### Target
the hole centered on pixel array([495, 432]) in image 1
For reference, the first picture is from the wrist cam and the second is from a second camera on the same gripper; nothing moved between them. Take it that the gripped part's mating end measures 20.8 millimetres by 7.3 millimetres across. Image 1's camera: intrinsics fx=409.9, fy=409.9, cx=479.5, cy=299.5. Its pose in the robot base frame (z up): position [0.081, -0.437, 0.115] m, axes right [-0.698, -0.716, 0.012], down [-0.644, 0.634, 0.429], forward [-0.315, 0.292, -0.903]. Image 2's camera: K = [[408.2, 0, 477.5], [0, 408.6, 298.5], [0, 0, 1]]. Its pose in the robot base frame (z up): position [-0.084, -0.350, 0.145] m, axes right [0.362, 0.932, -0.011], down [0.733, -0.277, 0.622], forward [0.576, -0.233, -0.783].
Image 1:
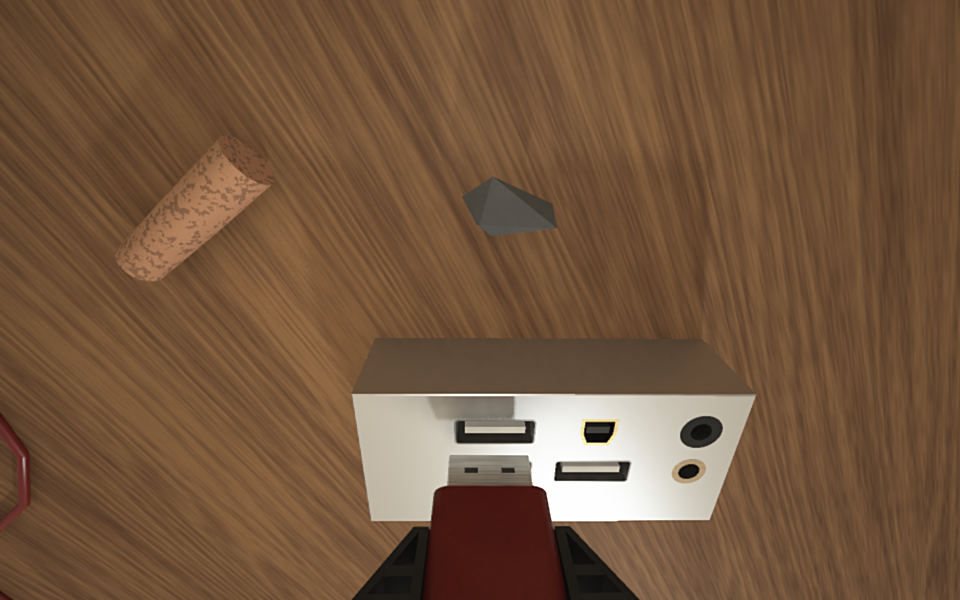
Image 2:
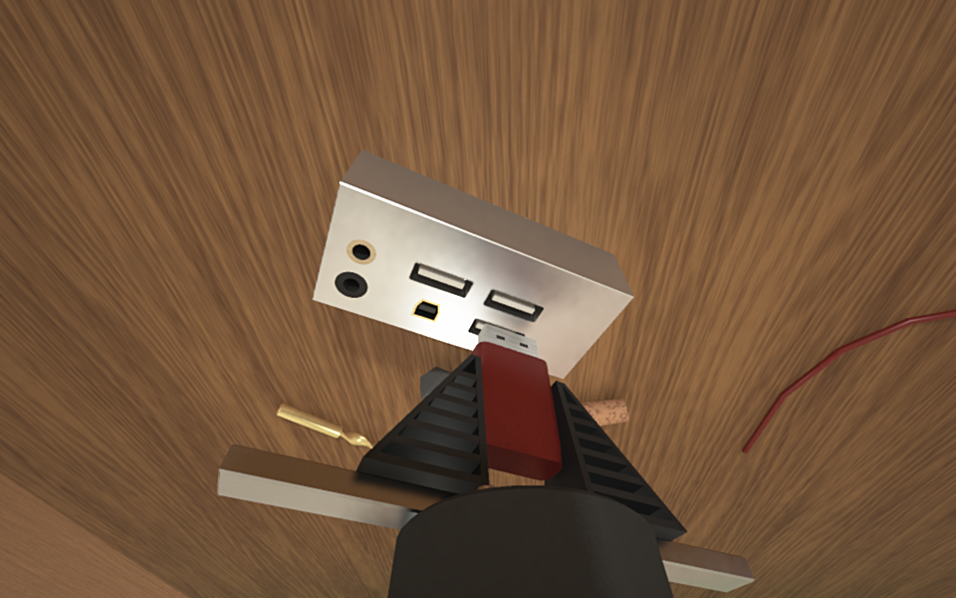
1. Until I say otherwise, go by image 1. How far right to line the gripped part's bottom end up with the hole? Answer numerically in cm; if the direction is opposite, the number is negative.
0.22

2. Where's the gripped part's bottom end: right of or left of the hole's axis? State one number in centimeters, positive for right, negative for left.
-0.22

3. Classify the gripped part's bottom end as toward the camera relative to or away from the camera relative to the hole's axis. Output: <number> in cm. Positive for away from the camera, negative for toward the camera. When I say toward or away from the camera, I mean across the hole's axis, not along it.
0.48

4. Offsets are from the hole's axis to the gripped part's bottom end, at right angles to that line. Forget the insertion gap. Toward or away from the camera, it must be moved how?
Toward the camera

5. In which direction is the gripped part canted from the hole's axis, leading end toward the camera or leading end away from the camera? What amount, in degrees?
0°
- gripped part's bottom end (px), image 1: [488, 464]
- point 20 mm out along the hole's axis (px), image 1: [499, 495]
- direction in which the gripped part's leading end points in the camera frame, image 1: [-0.01, -0.43, 0.90]
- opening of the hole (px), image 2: [496, 333]
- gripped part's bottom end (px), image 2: [507, 338]
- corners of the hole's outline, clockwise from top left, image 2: [475, 317], [525, 334], [516, 348], [466, 331]
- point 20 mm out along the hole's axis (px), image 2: [497, 372]
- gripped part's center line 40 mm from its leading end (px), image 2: [513, 433]
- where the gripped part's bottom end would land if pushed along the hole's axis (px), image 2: [506, 326]
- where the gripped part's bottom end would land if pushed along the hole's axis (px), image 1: [488, 445]

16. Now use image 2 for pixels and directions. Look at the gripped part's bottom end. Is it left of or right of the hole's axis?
right

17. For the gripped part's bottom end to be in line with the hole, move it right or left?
left

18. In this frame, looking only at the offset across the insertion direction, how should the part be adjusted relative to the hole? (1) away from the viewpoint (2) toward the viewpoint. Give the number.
1
